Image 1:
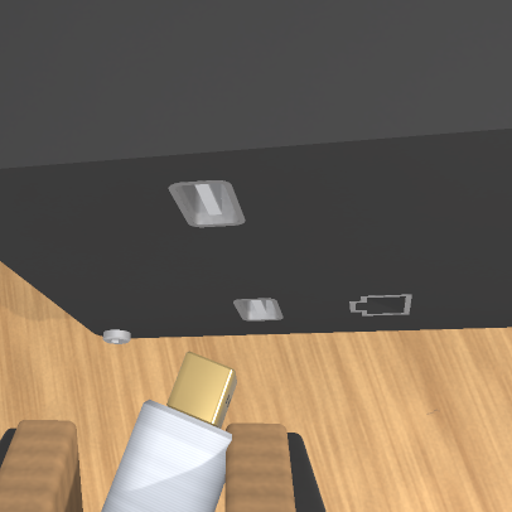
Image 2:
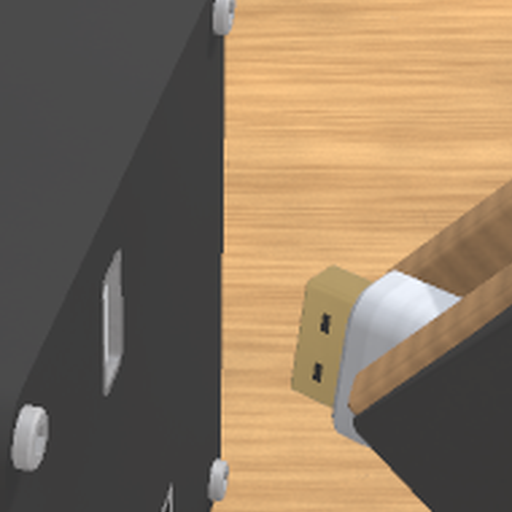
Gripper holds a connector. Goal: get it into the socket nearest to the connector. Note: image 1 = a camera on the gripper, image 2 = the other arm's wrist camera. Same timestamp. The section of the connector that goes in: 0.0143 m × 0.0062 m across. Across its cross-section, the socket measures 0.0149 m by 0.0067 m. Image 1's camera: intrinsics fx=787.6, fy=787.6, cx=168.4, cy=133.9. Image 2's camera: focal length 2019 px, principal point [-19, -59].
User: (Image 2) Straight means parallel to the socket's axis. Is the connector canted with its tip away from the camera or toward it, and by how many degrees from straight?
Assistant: Tip away from the camera, 16°

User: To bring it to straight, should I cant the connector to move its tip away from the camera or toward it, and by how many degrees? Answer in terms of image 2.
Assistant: Tip toward the camera, 16°

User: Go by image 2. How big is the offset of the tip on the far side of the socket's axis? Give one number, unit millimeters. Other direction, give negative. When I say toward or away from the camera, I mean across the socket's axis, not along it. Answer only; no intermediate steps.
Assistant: -1

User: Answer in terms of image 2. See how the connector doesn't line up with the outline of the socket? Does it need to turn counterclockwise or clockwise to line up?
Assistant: counterclockwise

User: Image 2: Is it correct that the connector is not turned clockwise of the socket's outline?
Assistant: No

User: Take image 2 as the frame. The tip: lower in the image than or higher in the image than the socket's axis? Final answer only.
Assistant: Higher

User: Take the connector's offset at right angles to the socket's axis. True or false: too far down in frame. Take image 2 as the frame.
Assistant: False
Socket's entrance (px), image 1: [208, 205]
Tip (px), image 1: [213, 366]
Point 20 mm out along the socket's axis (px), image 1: [208, 347]
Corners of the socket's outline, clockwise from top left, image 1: [173, 185], [223, 182], [239, 222], [195, 225]
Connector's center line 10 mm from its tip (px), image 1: [184, 446]
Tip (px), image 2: [311, 326]
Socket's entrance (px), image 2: [112, 322]
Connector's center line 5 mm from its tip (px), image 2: [349, 344]
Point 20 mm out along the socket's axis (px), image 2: [282, 350]
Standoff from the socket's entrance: 23 mm
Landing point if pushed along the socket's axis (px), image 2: [114, 295]
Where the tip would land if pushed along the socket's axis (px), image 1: [213, 196]
